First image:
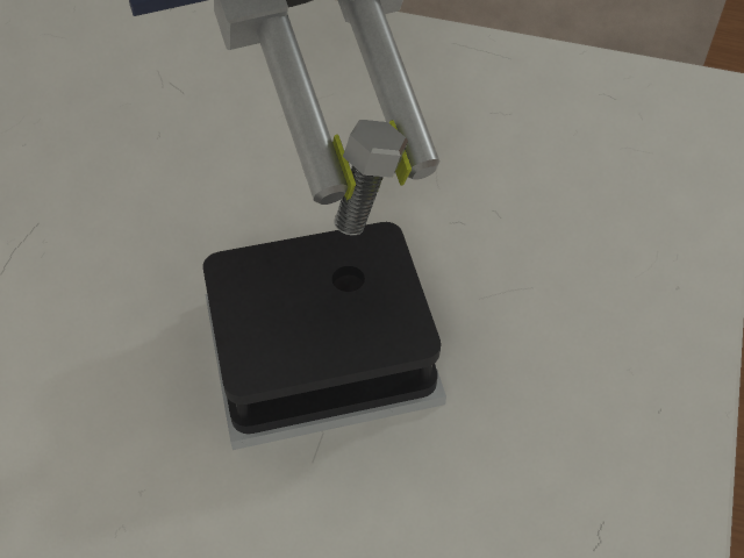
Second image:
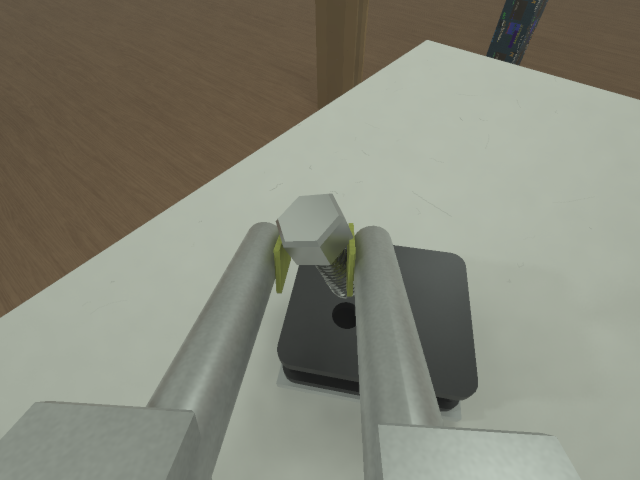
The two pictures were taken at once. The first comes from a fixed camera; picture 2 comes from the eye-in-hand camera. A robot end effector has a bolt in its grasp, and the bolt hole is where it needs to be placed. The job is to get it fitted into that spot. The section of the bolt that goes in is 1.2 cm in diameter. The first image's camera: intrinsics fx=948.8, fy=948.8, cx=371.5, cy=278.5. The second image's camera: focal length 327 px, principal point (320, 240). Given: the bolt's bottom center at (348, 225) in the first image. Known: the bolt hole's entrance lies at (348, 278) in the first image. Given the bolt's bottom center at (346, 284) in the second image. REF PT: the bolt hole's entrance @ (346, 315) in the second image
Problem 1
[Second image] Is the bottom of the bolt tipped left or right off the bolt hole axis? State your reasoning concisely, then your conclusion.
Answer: Bottom at (346, 284)
30 mm back along its center line: (320, 240)
If it were straight, that would be at (351, 234)
The difference has a component of 29.8 px left
At about 3.25 px/mm, that's 29.8 / 3.25 = 9.2 mm
Its upper end leans asin(9.2 / 30) = 18° that way, so its bottom points right
Final answer: right
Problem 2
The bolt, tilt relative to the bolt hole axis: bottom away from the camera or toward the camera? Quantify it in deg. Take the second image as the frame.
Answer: away, 4°
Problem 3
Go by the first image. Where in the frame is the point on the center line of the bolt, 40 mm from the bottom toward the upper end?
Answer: (378, 139)
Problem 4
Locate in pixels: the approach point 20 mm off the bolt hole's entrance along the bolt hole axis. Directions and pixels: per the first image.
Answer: (347, 246)
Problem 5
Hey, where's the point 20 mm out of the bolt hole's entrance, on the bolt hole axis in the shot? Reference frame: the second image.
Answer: (348, 293)
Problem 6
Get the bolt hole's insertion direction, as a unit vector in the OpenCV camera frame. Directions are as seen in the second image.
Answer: [0.02, 0.62, 0.79]
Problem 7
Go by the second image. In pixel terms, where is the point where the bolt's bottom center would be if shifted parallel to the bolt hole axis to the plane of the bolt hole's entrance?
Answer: (343, 318)
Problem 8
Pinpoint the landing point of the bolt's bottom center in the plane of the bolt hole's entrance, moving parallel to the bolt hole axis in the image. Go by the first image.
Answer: (349, 275)
